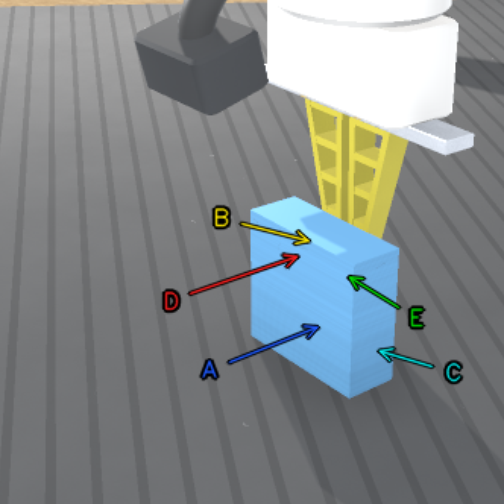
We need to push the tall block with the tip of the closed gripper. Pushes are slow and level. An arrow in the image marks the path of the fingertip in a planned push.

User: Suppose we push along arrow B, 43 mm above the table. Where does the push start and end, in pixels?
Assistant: From (241, 223) to (308, 240)

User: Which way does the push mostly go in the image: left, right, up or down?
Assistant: right

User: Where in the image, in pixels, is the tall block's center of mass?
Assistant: (321, 294)

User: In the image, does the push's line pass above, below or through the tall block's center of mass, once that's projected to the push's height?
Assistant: Above it

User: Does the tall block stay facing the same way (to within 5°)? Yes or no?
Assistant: No
